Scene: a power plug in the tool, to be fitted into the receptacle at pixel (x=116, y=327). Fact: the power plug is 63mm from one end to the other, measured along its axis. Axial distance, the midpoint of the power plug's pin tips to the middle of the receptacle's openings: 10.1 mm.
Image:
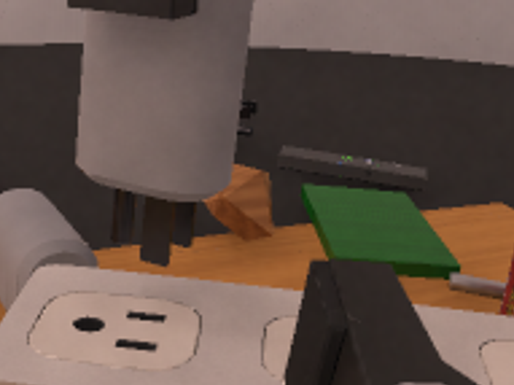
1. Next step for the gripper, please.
Tilt the power plug's top 2° to the left, pivoting on its tip. Turn it 17° anticlockwise, as seen from its top. Shift the power plug 5 mm to the left and 19 mm toward the viewer. Then push it straight in.
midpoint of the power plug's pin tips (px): (145, 248)
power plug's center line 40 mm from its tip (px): (162, 69)
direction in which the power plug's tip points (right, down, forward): [-0.08, 0.88, 0.47]
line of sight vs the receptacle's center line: 62°
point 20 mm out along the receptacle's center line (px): (120, 237)
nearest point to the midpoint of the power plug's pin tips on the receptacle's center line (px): (118, 283)
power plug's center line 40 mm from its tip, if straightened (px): (154, 68)
